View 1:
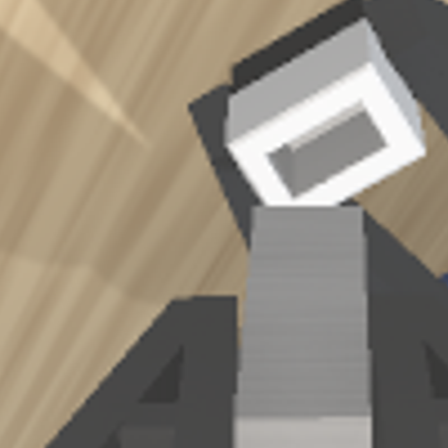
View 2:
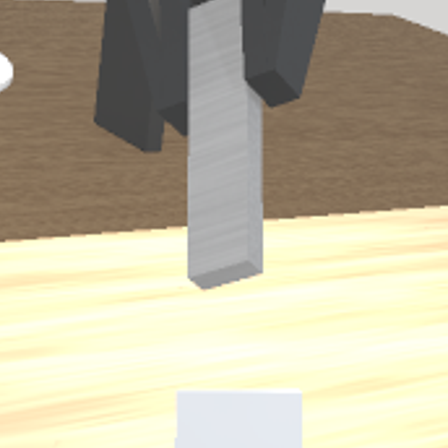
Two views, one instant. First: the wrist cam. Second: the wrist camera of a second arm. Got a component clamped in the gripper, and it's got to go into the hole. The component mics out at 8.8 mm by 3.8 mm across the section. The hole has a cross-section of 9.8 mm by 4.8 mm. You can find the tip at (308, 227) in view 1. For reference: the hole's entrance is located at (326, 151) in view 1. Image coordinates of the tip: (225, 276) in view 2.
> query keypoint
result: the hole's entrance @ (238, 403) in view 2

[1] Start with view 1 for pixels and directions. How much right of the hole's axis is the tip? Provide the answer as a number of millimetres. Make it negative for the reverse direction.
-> -1.8
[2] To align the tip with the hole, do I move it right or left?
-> Right
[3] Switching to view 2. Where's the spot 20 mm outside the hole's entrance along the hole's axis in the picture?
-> (238, 254)
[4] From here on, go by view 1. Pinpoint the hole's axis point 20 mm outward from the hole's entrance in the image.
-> (331, 236)
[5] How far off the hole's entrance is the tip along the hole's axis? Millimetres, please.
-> 17.3 mm
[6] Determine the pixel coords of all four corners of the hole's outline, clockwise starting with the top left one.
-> (265, 156), (360, 102), (387, 146), (293, 199)
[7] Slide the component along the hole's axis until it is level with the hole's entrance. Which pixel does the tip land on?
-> (306, 154)
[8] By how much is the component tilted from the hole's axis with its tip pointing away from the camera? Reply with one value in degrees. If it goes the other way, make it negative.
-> +1.7
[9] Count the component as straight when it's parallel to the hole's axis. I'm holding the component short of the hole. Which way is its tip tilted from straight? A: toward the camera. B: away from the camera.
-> B
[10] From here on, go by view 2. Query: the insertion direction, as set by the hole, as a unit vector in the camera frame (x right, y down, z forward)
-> [0.00, 0.97, -0.24]
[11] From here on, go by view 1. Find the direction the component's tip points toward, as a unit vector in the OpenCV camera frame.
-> [0.02, -0.42, 0.91]
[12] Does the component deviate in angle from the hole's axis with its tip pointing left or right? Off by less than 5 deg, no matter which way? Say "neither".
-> neither
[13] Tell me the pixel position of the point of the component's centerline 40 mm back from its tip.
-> (303, 440)
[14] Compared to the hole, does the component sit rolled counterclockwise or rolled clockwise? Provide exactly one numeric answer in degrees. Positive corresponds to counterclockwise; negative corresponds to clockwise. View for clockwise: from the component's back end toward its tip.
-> -30.2
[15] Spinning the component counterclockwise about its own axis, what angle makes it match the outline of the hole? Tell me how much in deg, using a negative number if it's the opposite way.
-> +30.2
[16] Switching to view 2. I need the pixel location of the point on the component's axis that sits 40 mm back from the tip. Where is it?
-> (224, 9)
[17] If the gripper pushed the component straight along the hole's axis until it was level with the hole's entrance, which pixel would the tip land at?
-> (224, 405)
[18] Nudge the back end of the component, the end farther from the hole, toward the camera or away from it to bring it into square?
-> Toward the camera
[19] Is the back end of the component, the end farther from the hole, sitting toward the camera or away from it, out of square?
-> Away from it
